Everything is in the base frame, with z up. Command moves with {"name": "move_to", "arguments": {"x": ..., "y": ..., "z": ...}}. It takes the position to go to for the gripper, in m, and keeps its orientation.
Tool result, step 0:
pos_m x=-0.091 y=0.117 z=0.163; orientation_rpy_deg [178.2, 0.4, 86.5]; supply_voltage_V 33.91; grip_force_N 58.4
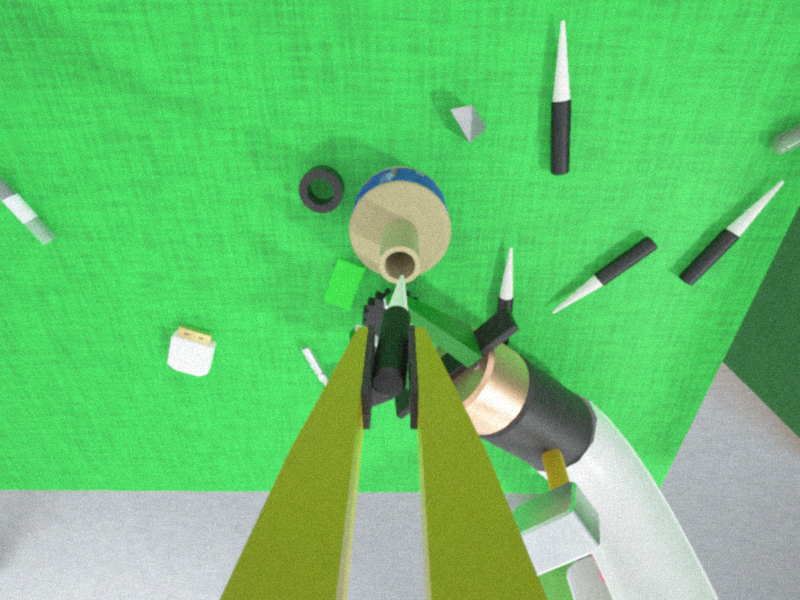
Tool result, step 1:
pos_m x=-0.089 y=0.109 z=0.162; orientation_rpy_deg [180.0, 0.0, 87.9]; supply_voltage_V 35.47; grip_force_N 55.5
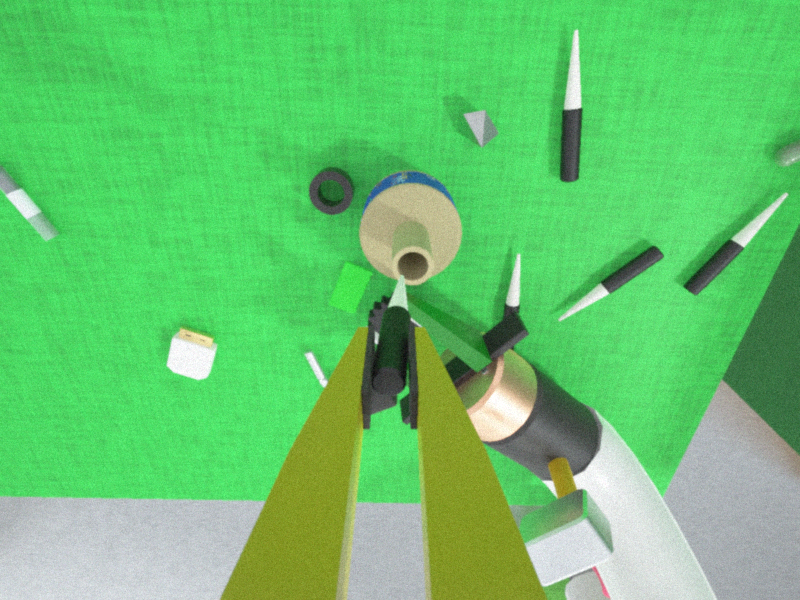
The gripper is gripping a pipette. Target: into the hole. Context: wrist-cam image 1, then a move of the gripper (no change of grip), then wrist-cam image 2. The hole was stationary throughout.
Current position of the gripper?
x=-0.089 y=0.109 z=0.162
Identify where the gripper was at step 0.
x=-0.091 y=0.117 z=0.163
